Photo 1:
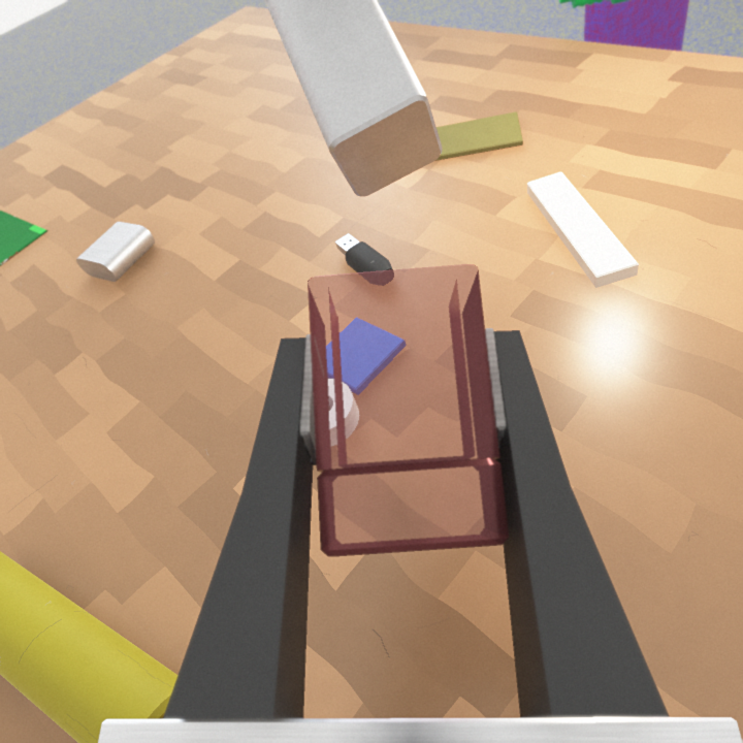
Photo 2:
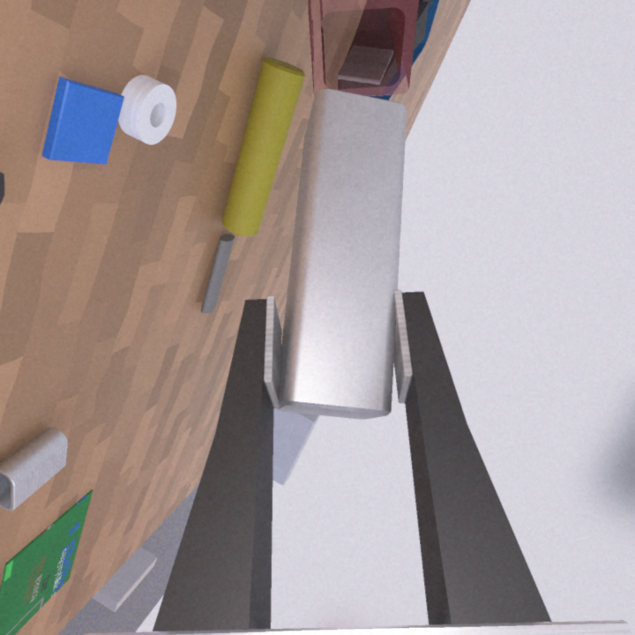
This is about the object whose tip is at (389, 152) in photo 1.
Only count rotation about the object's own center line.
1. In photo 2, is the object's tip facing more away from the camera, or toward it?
Away
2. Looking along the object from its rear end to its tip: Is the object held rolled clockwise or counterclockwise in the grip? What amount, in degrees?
13 degrees clockwise
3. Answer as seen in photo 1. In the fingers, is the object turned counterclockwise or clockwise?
Counterclockwise
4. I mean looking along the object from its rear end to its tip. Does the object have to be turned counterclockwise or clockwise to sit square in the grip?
Counterclockwise
